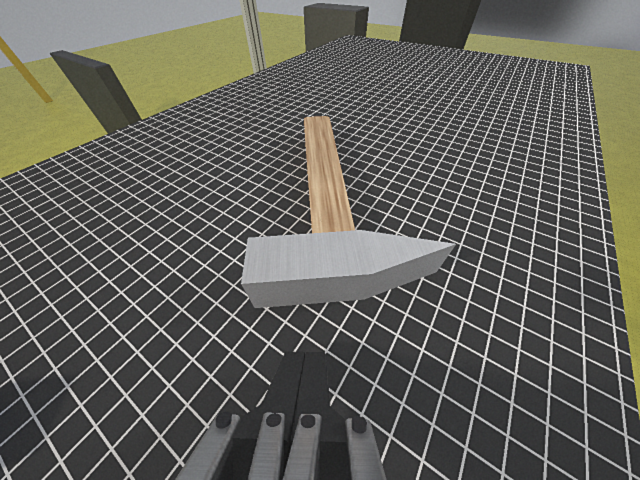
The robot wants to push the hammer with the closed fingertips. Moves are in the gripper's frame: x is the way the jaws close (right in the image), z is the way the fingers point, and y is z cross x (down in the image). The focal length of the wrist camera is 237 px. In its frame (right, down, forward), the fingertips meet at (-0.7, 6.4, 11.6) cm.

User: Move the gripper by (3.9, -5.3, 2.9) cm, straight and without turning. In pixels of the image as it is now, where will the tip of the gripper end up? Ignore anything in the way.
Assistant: (375, 257)

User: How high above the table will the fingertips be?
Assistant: 2.7 cm

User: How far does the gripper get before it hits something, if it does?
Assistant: About 4.4 cm

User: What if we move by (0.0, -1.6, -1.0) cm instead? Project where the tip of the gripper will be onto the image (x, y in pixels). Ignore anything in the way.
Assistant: (303, 349)

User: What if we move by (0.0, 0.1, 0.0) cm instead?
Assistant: (304, 373)
